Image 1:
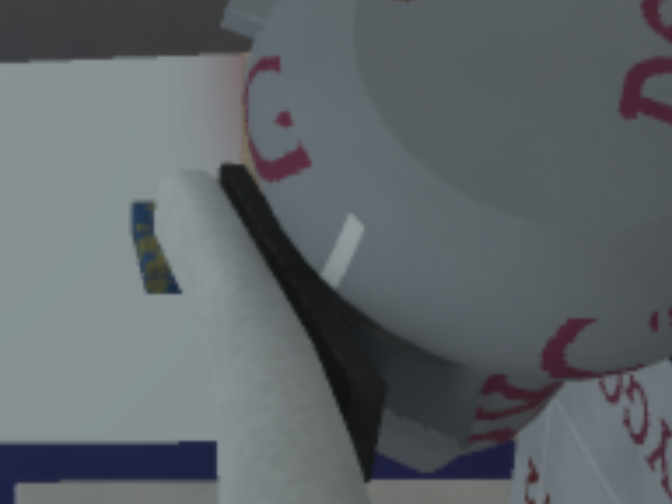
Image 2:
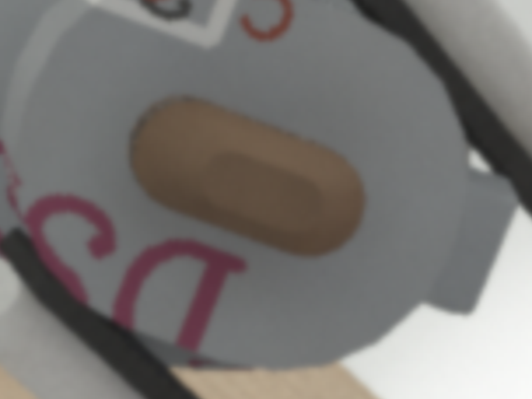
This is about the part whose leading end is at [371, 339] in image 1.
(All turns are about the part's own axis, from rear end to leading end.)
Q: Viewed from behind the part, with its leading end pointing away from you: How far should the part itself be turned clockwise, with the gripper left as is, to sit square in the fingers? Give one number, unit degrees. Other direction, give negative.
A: -25.9
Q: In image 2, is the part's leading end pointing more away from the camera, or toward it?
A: toward
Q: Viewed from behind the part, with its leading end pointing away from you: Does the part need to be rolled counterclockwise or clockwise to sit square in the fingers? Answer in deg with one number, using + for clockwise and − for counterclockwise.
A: -25.9
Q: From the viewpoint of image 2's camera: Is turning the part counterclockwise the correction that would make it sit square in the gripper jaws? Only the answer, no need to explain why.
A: no
